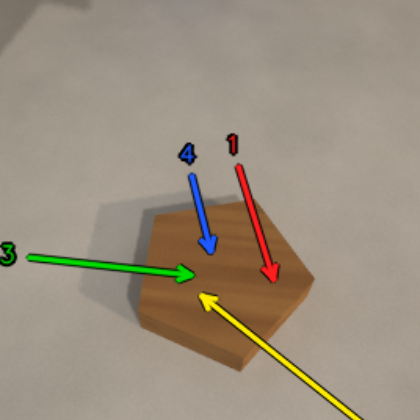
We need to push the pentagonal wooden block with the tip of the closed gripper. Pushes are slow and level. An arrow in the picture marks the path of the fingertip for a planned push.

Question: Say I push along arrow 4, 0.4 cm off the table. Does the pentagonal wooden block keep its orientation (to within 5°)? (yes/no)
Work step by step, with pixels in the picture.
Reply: The push goes from [191, 175] to [210, 251].
In the picture, it goes mostly down.
The center of mass is at [220, 278].
The push's line passes through the center of mass.
Pushing down, through the center of mass, slides it with almost no turn.
Answer: yes
